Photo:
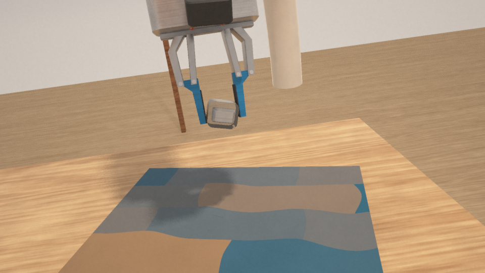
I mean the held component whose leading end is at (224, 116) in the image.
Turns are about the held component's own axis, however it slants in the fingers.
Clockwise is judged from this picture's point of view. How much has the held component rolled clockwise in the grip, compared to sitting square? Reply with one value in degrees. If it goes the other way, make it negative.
16
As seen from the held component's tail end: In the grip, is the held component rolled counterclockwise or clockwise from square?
Counterclockwise
